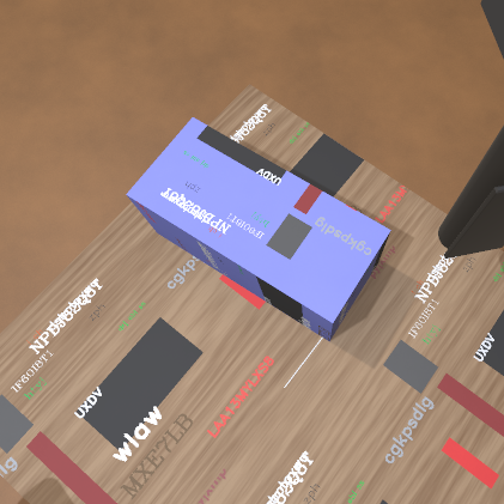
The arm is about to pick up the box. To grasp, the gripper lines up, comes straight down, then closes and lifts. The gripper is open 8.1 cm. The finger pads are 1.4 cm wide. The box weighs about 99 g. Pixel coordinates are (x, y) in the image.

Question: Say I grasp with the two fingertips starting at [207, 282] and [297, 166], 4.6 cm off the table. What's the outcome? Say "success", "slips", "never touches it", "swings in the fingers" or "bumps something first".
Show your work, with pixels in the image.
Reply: Way in: clear.
The fingers overlap it by 0.8 cm from their tips.
Width at the pads: 5.7 cm
Once gripped, the pads press on it head-on.
Weight: about 99 g
Center of mass: [262, 231], 0.3 cm horizontally from the middle of where it's gripped
The pads can hold that.
Answer: success
